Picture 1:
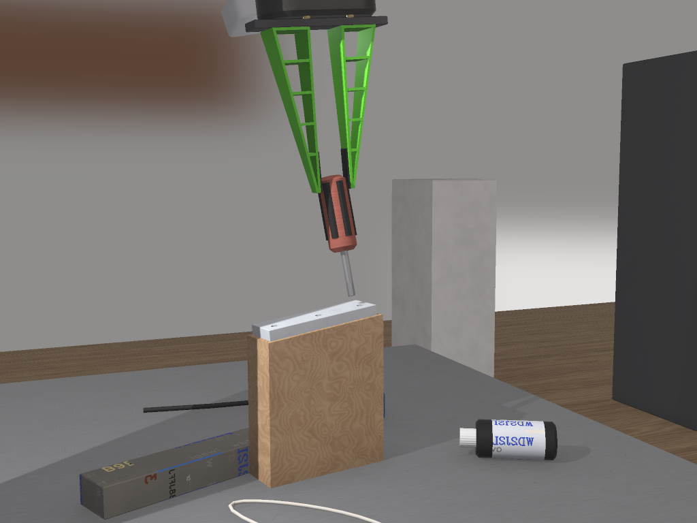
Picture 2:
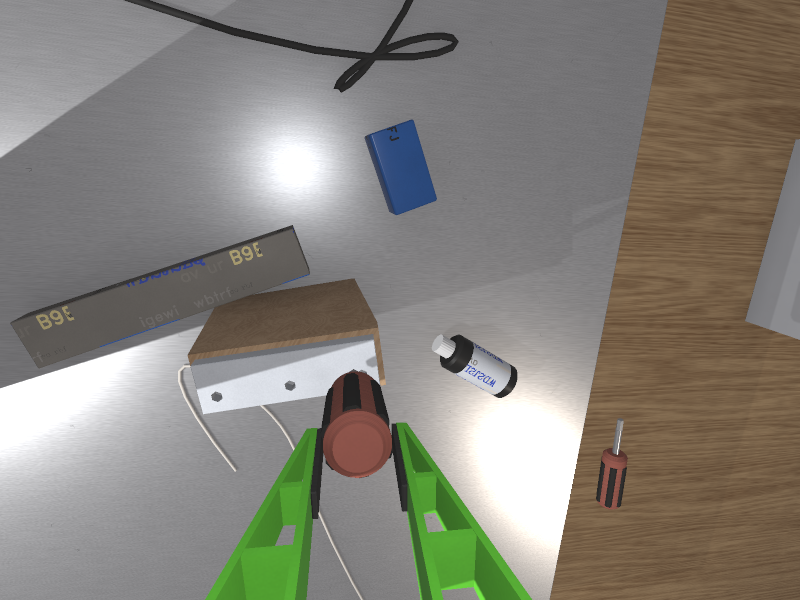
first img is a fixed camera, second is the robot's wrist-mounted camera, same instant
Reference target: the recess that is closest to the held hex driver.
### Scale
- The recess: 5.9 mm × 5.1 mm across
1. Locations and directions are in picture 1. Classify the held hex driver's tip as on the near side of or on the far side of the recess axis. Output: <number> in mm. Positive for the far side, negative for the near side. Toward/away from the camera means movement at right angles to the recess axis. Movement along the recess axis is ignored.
1.7
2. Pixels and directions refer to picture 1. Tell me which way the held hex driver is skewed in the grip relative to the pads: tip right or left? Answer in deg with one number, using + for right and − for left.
0
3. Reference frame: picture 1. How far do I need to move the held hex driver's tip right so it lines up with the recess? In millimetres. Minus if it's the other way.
5.5
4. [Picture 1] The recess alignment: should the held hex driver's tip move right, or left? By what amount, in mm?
5.5 mm right
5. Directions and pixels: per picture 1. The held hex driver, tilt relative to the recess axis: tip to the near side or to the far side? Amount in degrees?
11° to the near side
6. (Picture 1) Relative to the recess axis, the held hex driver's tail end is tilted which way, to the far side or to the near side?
Far side
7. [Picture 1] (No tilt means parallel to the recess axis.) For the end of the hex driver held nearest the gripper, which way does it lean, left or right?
left
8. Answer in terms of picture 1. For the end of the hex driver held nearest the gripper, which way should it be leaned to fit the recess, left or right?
right
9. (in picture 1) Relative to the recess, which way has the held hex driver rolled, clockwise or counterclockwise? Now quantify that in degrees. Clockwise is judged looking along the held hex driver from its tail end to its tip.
6° clockwise
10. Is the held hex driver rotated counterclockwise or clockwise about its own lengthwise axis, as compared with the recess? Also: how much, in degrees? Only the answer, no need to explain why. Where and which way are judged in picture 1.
6° clockwise
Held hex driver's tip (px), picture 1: x=351, y=295
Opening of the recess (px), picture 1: x=360, y=305
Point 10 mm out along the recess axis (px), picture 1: x=358, y=292
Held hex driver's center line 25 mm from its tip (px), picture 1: x=345, y=262
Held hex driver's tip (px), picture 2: x=353, y=374
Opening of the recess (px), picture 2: x=362, y=374
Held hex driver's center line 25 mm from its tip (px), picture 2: x=354, y=388
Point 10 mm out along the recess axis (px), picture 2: x=362, y=384
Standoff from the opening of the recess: 7.2 mm
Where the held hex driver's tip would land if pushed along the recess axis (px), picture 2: x=353, y=368
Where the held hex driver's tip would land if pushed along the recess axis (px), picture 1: x=352, y=305
